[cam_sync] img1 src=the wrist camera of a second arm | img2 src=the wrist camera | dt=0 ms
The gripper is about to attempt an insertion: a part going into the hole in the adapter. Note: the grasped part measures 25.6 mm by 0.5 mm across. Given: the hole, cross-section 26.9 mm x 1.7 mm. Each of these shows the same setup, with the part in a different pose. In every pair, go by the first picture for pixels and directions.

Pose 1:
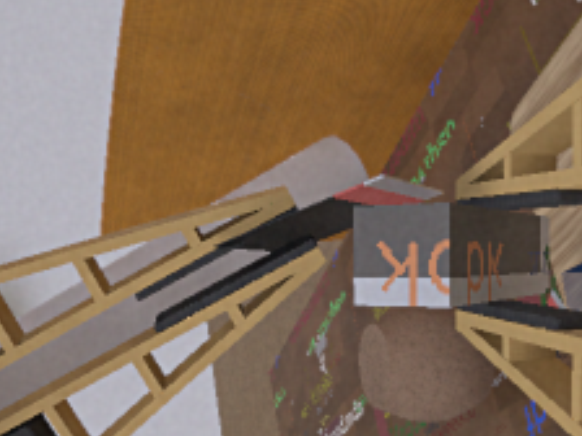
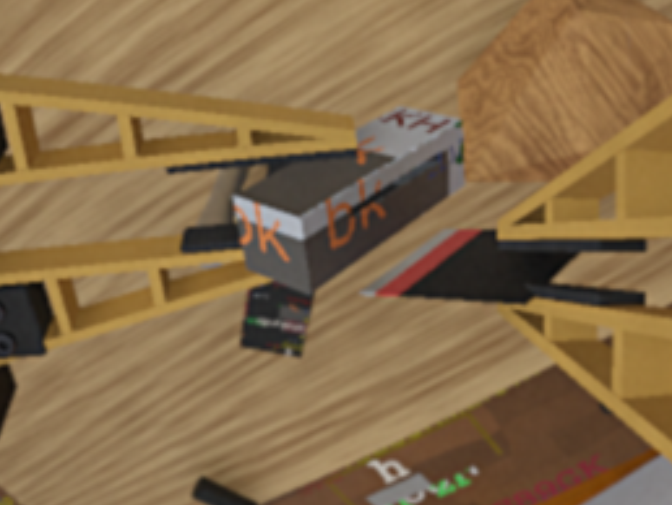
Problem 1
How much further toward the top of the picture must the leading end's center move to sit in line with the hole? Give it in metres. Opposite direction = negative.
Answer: -0.0154
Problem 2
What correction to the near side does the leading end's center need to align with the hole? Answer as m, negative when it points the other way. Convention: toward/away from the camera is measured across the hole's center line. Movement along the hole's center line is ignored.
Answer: -0.0008
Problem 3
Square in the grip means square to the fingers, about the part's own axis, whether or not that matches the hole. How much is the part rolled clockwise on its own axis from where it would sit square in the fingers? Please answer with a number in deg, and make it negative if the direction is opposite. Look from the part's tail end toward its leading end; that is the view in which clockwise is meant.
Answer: -27.6
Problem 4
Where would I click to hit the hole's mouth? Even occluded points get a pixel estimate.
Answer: [427, 270]
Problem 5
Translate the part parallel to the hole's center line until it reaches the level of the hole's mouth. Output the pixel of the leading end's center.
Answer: [422, 184]
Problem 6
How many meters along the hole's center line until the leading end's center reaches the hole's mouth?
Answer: 0.0013 m

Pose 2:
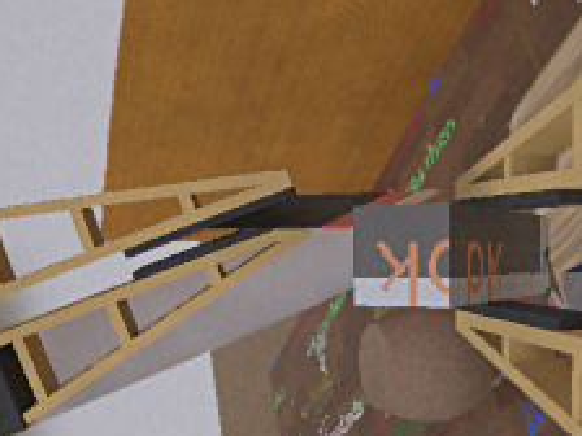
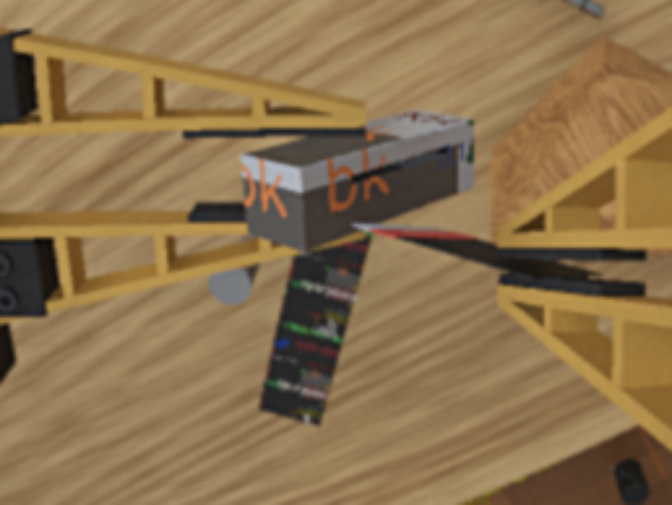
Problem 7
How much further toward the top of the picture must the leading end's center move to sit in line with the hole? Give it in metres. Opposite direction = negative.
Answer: -0.0111
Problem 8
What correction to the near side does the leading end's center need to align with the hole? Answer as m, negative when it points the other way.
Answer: -0.0034
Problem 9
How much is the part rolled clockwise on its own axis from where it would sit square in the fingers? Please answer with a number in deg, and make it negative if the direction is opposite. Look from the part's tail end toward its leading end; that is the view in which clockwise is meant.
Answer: -0.1
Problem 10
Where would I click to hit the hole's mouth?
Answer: [427, 270]
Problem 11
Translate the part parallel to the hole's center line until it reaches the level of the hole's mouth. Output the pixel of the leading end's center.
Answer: [417, 207]
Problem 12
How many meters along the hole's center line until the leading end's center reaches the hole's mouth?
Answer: 0.0017 m

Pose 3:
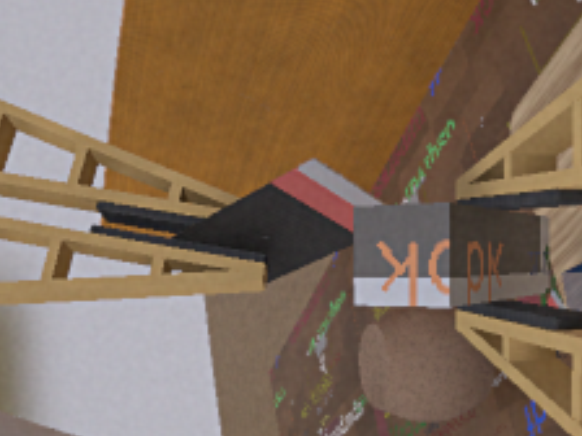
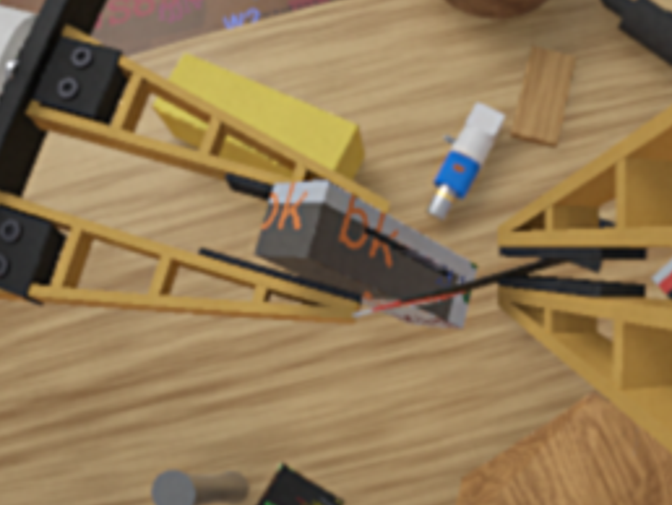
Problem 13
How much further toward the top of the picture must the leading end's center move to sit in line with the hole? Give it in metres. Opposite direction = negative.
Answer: -0.0142
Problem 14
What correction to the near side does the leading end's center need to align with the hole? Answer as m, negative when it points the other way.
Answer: -0.0082
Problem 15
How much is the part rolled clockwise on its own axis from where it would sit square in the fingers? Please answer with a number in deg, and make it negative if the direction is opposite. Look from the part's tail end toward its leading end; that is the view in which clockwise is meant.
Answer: -2.2
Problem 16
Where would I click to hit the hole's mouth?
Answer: [427, 270]
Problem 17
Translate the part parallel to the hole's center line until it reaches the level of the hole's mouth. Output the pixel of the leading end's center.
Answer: [403, 189]
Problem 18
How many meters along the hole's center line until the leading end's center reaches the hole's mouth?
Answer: 0.0078 m

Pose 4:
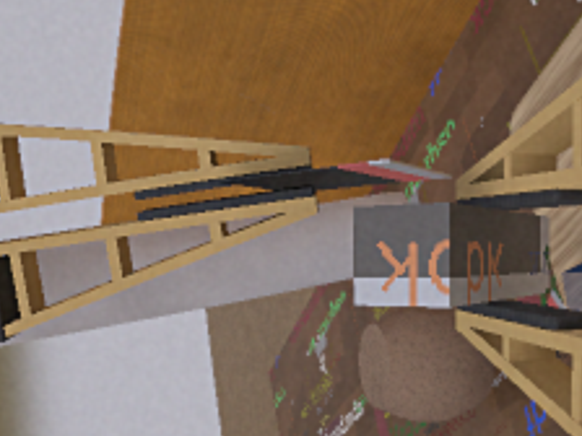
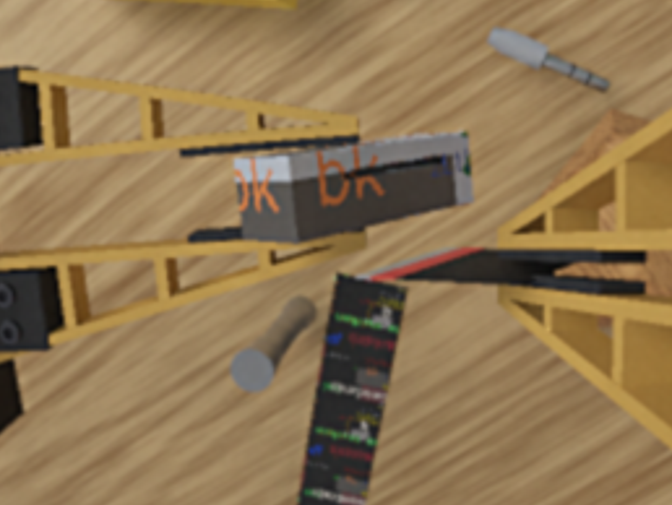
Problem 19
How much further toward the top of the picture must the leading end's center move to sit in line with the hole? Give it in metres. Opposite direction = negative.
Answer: -0.0181
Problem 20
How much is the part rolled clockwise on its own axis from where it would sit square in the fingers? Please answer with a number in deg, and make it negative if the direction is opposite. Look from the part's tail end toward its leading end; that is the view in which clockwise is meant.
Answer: -12.1
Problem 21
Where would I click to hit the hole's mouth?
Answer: [427, 270]
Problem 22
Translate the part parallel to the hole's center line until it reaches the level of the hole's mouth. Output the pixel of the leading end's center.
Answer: [424, 168]
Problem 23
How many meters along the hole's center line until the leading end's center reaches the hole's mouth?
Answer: 0.0002 m

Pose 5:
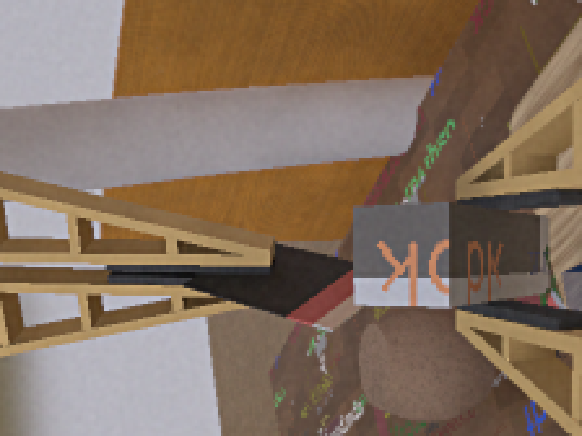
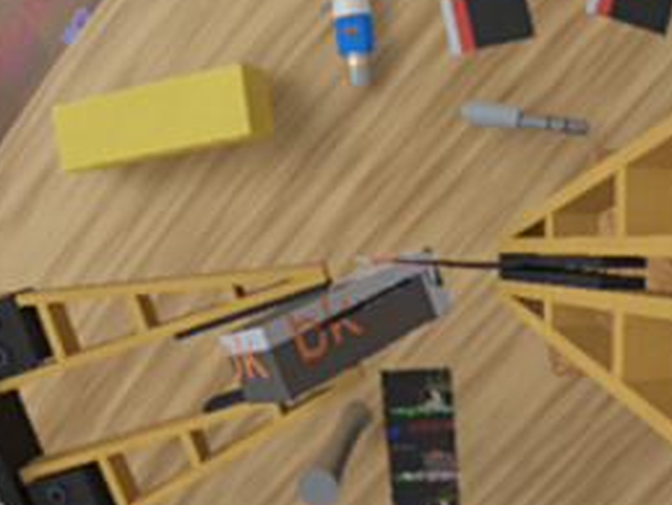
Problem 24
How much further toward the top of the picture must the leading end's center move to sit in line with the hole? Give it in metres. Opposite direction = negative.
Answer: +0.0057
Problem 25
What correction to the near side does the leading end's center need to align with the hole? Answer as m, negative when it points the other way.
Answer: +0.0018
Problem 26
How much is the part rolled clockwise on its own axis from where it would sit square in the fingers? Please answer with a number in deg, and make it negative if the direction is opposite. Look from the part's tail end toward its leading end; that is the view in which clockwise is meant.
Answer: +3.8
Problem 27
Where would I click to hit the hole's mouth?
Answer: [427, 270]
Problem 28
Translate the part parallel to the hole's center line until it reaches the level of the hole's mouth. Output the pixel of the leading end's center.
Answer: [431, 301]
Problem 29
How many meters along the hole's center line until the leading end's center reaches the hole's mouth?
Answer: 0.0127 m

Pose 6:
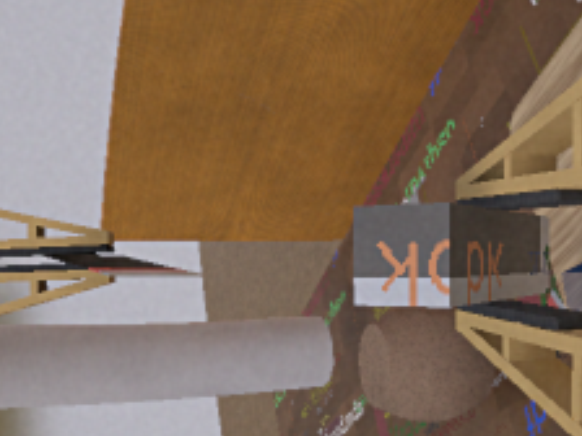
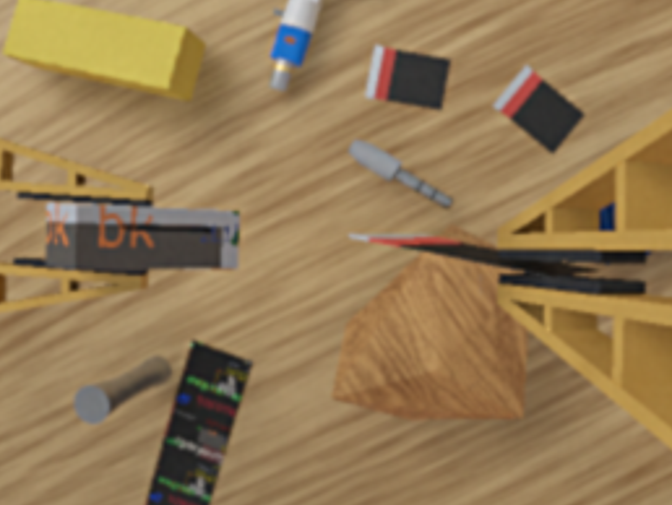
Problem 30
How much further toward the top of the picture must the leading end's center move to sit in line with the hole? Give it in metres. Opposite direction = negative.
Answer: +0.0012
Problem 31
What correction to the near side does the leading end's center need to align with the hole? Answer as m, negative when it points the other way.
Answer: +0.0024
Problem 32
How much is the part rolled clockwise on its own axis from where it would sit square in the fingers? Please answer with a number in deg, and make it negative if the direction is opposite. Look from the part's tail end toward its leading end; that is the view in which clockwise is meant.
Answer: -1.3
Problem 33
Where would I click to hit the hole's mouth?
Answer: [427, 270]
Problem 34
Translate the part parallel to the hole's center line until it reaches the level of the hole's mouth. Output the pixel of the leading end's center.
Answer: [432, 276]
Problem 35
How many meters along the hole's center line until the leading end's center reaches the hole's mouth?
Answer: 0.0690 m
